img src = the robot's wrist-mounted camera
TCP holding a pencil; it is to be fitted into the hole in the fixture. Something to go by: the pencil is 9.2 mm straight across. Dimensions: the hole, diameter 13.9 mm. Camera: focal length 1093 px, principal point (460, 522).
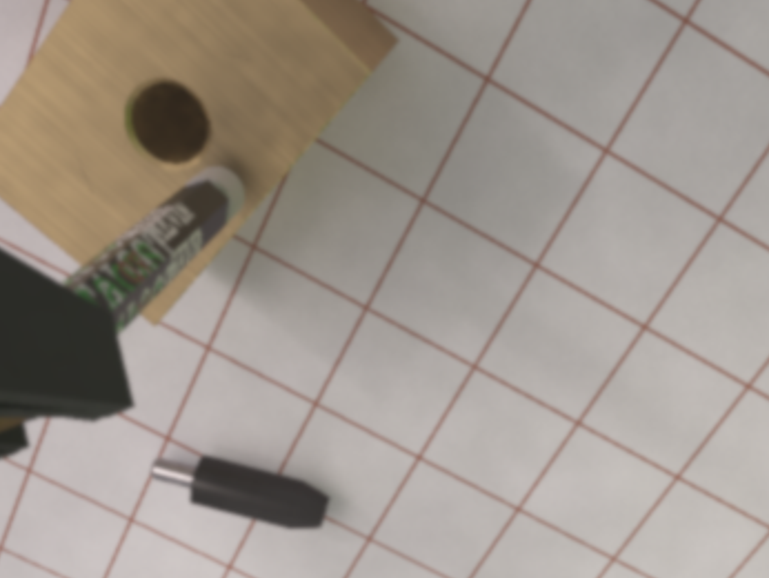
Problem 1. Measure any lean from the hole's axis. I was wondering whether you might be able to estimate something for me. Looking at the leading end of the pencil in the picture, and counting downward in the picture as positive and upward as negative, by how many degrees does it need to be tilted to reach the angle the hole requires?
-3.3°
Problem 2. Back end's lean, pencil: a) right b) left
a
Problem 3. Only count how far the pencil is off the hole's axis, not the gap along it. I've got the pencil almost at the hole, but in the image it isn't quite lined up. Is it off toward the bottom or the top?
bottom
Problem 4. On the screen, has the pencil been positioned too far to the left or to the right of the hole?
It has been positioned too far to the right.
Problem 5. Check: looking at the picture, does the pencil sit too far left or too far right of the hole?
Too far right
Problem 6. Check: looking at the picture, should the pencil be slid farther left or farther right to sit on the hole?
Farther left
